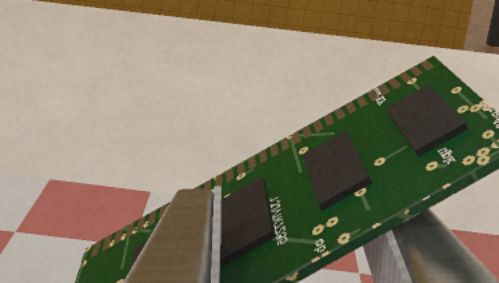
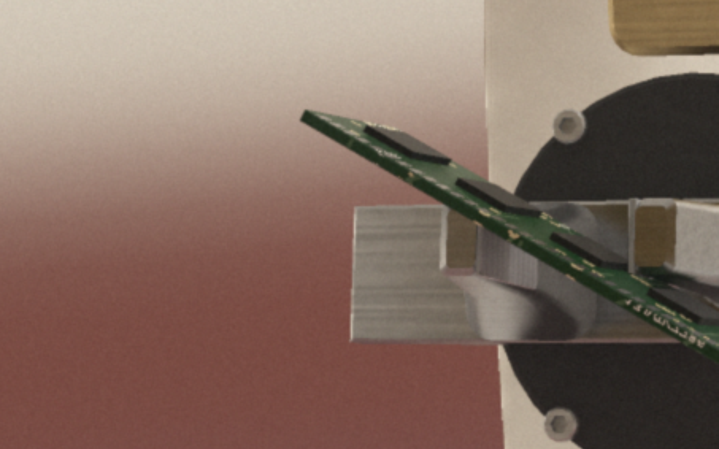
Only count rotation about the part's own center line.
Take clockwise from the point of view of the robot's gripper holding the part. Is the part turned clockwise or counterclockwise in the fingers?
counterclockwise
